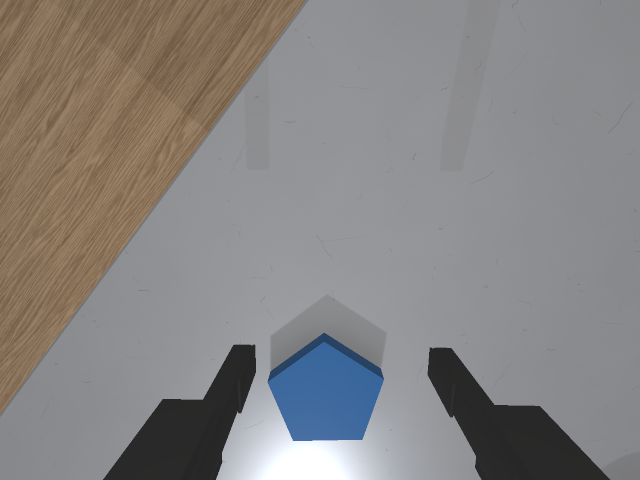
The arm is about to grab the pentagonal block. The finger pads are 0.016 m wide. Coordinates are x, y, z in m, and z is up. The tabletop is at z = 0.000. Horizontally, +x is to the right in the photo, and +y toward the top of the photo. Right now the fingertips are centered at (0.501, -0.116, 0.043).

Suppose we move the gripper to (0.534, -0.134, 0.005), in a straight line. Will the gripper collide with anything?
Yes

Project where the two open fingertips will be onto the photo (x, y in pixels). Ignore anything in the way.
(319, 350) and (458, 353)

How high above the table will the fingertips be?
0.005 m
